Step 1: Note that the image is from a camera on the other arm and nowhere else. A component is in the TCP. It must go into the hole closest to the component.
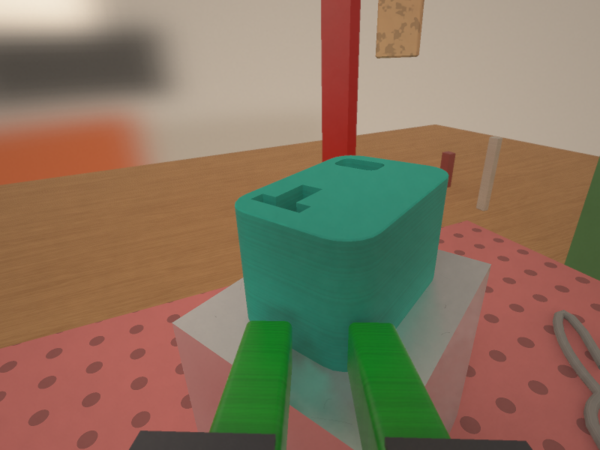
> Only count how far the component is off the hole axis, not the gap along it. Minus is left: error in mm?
13.2 mm
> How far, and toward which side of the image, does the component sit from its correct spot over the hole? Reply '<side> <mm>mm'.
right 13.2mm
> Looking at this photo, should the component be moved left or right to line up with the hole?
It should be moved left.
